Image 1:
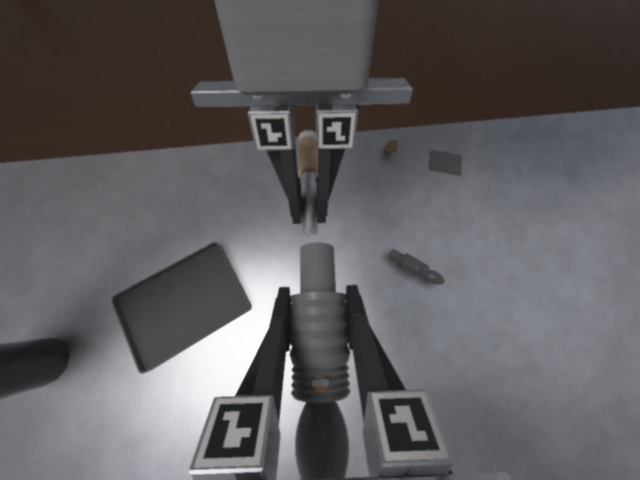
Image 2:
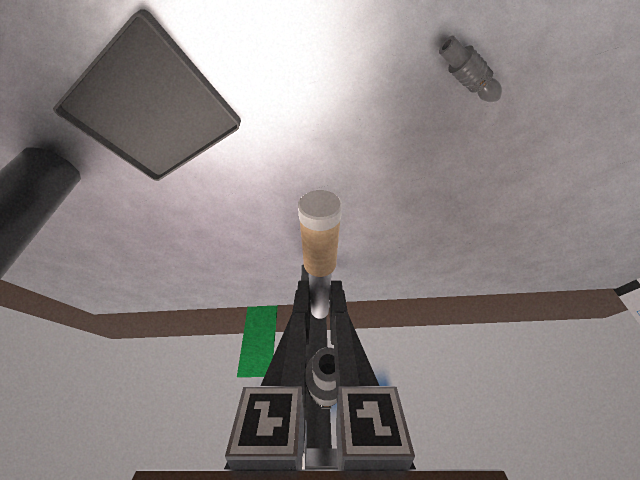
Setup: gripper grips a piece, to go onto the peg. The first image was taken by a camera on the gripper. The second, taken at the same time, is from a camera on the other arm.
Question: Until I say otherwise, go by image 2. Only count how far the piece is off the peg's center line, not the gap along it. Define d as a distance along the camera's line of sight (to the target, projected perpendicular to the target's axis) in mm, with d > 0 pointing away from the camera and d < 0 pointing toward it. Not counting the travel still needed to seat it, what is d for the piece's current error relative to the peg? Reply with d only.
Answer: -21.9

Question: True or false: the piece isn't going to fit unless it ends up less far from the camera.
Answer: False

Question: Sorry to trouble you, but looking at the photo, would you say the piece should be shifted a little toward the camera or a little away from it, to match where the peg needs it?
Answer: away

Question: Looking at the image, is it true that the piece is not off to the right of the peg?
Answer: No

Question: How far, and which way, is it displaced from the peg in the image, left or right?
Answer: 5.4 mm right
